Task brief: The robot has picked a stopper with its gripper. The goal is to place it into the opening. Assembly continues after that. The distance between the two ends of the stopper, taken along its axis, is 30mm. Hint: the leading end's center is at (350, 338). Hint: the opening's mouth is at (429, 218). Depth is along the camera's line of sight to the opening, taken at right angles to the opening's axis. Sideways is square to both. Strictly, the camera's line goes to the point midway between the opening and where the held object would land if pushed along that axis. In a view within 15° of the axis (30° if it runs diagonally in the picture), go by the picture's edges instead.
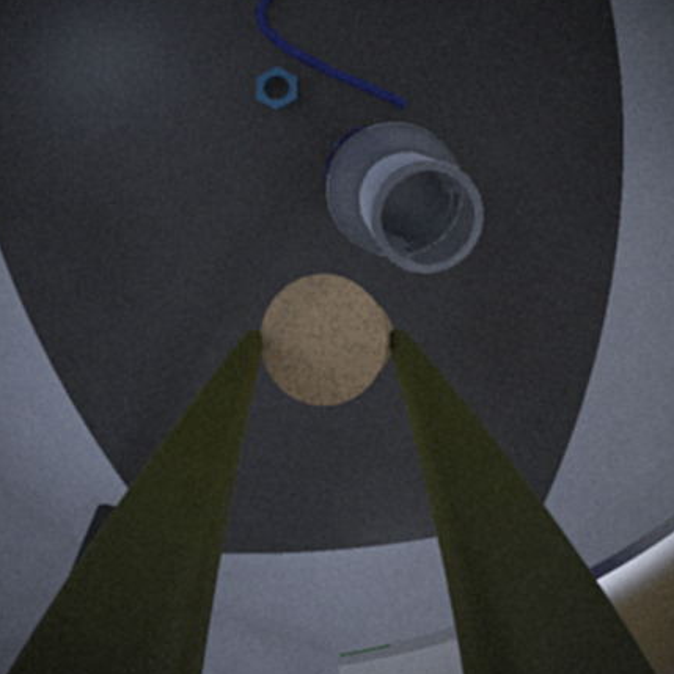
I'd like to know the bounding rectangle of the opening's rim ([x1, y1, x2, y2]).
[381, 170, 474, 264]

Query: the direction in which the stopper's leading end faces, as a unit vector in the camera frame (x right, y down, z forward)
[0.31, -0.02, 0.95]

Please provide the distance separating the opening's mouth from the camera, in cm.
11.2 cm

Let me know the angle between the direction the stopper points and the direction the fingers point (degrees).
34.0°

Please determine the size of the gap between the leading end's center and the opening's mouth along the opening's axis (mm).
8 mm

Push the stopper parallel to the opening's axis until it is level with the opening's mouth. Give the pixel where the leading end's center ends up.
(348, 325)

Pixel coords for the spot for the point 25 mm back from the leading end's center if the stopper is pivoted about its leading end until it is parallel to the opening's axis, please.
(357, 392)

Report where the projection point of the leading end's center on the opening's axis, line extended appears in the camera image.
(437, 226)

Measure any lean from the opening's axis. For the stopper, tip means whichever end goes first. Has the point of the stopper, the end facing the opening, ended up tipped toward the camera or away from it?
Away from it

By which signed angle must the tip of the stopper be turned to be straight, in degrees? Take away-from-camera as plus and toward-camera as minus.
-34.1°

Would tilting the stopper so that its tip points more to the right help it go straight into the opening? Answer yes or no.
no

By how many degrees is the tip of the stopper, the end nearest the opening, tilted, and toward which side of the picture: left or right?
2.9° to the right

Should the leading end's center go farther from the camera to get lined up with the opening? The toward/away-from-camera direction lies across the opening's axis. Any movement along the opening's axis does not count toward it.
No

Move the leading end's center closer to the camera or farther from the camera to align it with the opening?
Closer
